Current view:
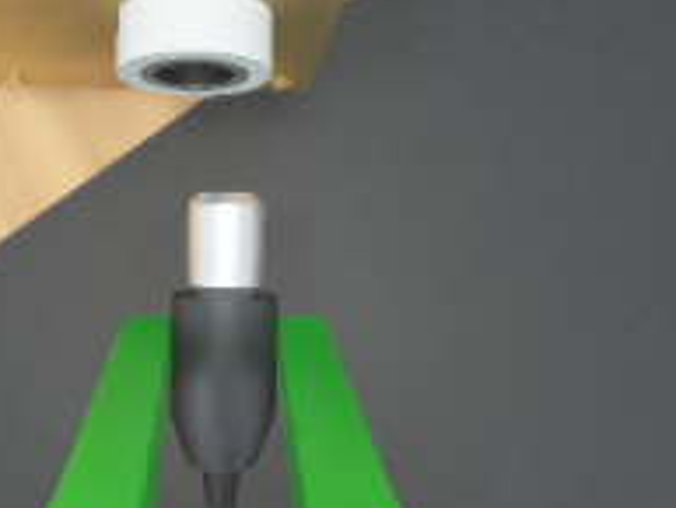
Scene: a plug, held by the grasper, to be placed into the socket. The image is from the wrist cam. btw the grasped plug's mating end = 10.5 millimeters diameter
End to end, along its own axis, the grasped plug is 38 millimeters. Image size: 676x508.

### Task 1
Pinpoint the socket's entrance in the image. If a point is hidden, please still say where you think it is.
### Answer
[194, 74]
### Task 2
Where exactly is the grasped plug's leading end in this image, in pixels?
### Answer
[227, 192]
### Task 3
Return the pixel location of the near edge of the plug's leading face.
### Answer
[227, 192]
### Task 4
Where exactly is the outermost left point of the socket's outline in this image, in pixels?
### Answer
[154, 74]
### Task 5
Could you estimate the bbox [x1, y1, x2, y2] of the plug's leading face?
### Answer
[200, 191, 254, 193]
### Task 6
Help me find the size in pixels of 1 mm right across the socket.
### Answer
7.5
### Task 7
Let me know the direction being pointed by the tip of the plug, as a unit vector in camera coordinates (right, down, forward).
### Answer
[0.02, -0.99, -0.10]
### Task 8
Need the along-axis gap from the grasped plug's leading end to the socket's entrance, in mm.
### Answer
15 mm
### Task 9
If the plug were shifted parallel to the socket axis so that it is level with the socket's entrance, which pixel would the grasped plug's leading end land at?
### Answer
[227, 82]
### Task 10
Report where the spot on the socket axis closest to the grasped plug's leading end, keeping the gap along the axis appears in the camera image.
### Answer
[194, 187]
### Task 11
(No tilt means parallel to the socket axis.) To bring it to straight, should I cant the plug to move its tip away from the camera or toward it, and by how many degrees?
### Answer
Tip away from the camera, 11°
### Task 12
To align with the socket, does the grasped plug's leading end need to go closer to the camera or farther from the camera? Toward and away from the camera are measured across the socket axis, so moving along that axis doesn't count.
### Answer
closer
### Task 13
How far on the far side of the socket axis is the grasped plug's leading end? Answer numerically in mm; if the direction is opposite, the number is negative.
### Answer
+3
